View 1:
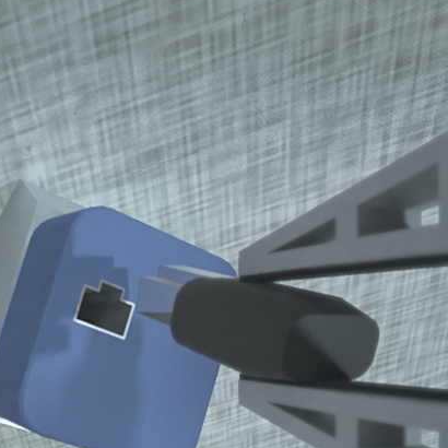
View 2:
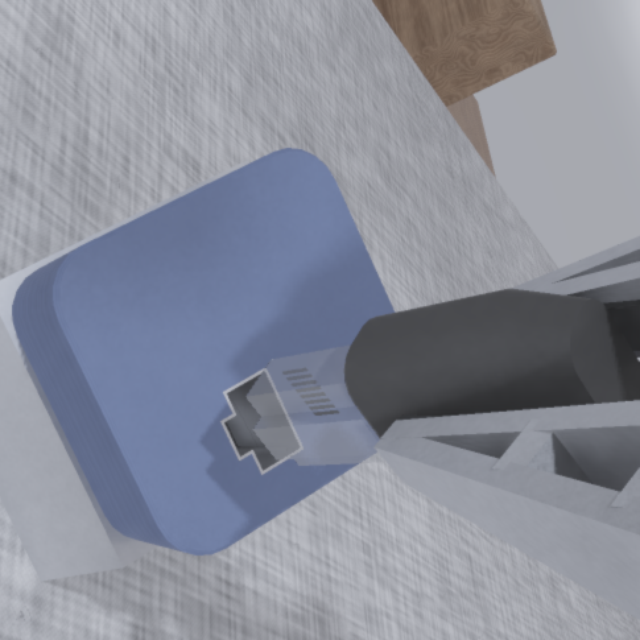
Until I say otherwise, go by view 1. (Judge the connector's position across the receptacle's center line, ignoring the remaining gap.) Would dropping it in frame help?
Yes

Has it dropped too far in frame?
No

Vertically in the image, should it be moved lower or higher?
Lower

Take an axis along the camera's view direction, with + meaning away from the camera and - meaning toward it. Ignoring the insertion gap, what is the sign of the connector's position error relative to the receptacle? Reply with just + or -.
+

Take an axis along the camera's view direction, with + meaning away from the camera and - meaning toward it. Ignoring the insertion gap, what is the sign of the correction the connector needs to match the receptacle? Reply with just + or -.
-

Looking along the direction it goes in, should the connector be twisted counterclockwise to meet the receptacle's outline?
No.

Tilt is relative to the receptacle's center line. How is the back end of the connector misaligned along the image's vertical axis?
Tilted down

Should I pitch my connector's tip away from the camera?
No.

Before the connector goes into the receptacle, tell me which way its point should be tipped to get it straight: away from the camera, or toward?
Toward
